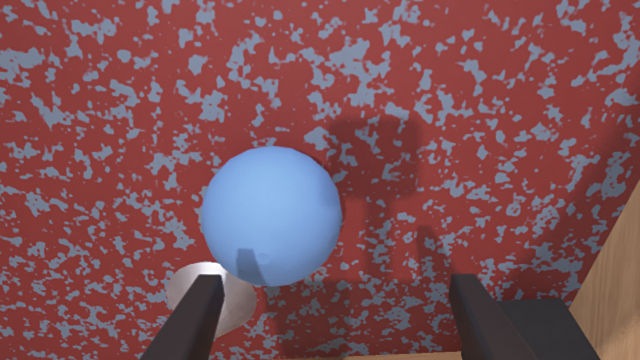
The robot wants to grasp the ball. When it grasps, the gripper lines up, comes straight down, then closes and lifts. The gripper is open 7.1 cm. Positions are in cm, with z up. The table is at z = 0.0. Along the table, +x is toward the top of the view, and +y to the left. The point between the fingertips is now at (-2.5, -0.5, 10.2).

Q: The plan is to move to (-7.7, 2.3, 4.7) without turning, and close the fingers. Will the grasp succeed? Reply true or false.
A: false

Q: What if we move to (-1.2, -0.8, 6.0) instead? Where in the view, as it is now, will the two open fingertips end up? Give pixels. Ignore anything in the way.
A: (250, 186) and (435, 185)

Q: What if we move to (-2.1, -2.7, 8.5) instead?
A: (295, 245) and (504, 244)

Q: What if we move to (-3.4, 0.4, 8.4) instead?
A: (212, 272) and (410, 271)

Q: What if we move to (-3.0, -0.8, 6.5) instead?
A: (251, 231) and (432, 230)

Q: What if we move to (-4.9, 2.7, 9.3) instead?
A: (146, 319) and (343, 319)

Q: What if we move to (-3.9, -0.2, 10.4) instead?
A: (216, 324) and (435, 325)

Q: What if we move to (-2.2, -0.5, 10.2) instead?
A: (222, 277) and (451, 277)

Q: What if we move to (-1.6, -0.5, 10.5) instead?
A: (218, 270) and (456, 269)
